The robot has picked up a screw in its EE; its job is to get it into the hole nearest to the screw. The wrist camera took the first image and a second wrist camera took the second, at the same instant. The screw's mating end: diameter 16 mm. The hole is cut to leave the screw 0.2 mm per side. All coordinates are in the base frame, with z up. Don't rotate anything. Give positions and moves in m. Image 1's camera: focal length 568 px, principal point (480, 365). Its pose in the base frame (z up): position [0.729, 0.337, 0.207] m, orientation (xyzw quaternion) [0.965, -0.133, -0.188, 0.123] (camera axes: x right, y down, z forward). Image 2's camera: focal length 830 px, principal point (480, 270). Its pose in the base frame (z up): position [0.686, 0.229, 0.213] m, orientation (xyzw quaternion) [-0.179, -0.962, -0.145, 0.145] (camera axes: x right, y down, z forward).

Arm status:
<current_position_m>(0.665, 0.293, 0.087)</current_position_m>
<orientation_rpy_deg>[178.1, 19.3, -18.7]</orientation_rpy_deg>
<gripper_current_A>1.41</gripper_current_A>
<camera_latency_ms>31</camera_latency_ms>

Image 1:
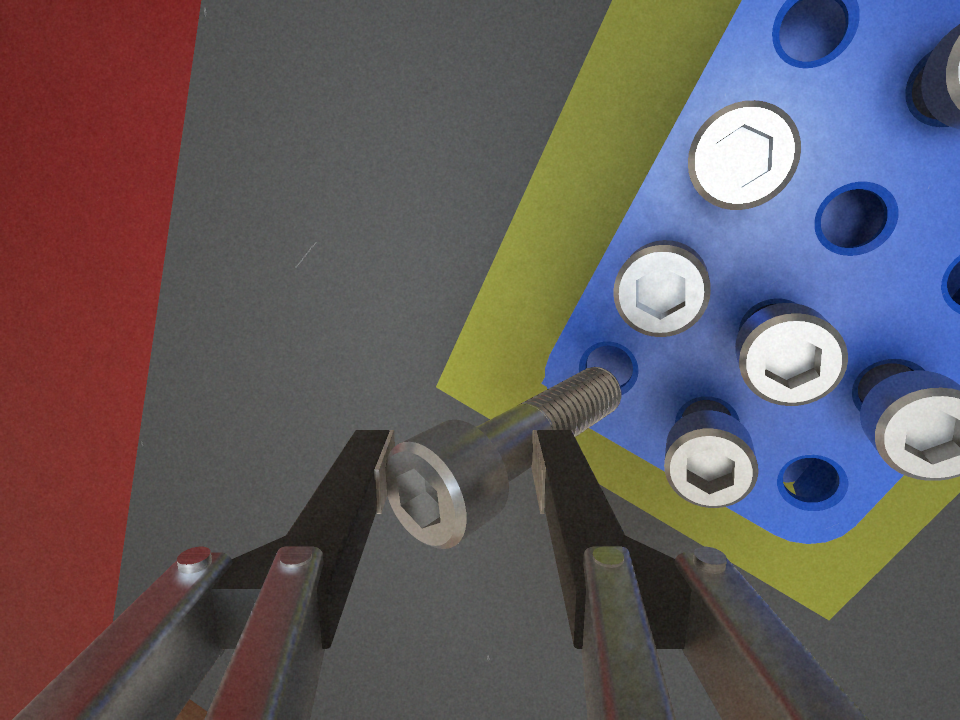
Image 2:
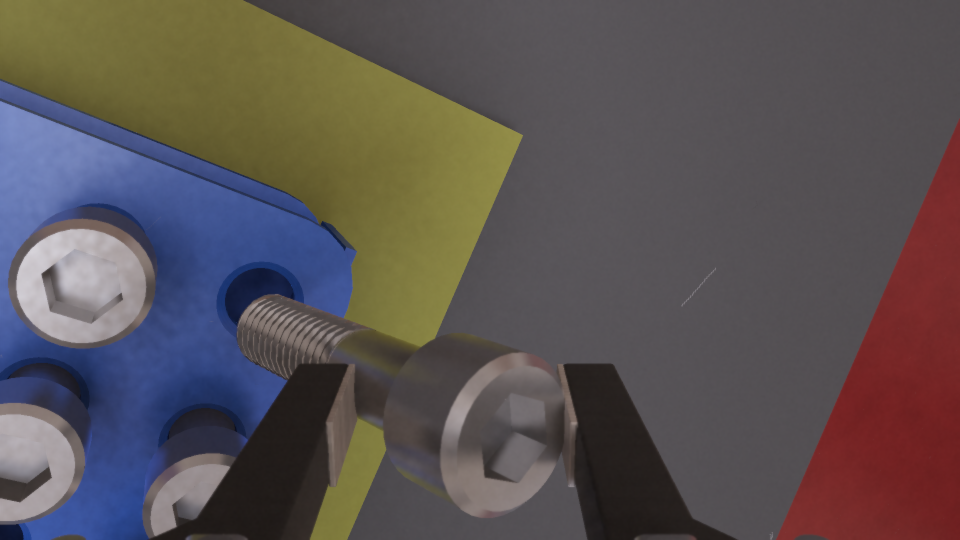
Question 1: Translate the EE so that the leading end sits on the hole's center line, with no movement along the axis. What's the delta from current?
(0.000, 0.000, 0.000)
